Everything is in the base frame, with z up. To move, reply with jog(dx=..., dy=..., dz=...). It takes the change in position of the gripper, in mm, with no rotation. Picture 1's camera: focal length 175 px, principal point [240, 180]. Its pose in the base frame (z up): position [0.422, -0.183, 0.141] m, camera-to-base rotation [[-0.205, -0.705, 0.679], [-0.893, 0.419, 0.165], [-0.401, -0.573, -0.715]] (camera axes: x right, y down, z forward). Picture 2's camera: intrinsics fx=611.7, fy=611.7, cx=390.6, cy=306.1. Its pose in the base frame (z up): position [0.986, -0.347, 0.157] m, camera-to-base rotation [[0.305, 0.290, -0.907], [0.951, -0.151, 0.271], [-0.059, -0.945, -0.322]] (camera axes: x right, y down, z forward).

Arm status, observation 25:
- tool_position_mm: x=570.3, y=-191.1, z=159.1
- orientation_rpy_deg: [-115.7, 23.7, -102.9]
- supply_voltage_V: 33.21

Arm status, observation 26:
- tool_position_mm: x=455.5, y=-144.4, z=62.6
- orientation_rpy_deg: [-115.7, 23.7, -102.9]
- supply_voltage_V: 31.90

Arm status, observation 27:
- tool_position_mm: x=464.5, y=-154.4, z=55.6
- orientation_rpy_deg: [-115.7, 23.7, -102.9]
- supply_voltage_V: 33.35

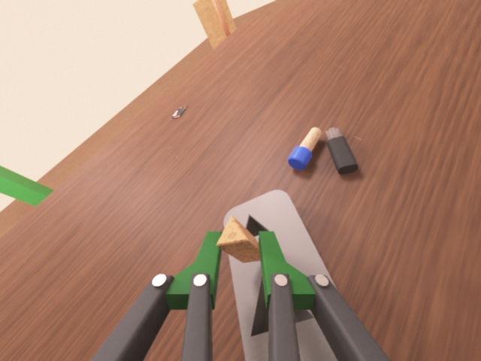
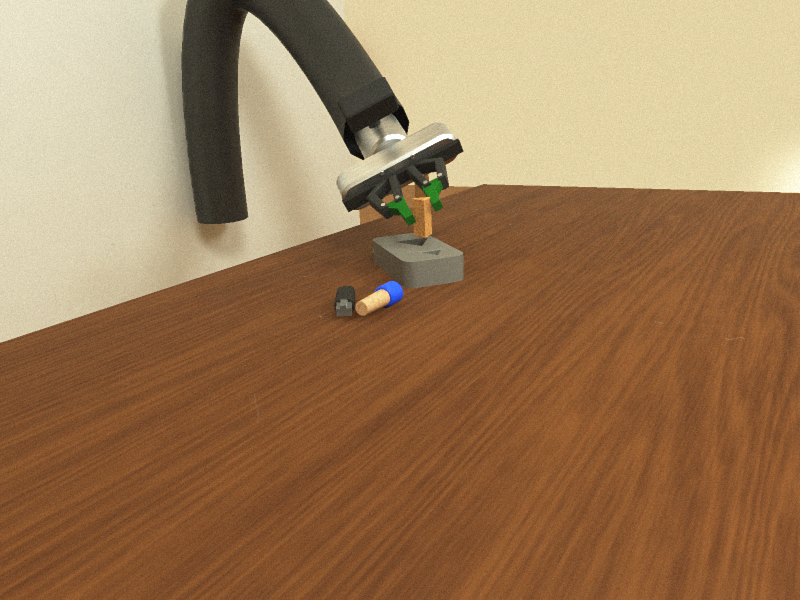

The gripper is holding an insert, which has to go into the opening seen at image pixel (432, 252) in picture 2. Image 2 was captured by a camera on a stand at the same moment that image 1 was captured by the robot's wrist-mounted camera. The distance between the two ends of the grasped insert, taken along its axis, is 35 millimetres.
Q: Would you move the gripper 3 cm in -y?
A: jog(dx=0.0, dy=-30.0, dz=0.0)
